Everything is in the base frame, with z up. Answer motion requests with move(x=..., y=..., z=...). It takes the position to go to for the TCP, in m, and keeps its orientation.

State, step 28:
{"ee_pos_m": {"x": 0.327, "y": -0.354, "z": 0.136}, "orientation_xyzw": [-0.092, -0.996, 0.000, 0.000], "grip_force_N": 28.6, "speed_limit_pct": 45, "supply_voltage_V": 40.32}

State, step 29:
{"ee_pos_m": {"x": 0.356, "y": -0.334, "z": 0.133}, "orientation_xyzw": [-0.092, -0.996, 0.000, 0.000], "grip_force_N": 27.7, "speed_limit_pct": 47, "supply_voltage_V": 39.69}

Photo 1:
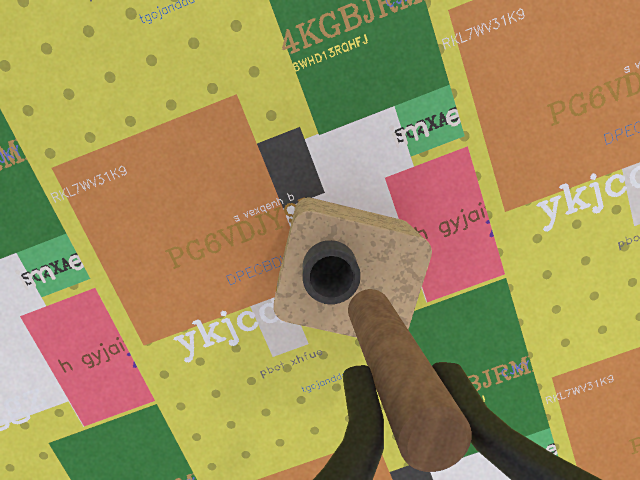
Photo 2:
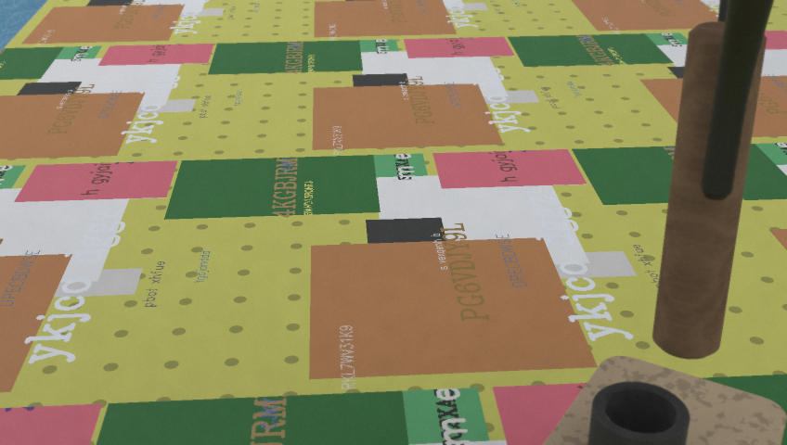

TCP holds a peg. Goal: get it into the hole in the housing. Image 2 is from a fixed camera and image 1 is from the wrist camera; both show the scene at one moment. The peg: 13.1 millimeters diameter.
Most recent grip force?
27.7 N

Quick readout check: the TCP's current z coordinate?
0.133 m

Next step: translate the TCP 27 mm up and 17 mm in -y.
move(x=0.356, y=-0.351, z=0.160)

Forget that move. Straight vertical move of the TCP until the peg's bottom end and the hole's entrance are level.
move(x=0.356, y=-0.334, z=0.124)

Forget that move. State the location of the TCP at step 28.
{"x": 0.327, "y": -0.354, "z": 0.136}
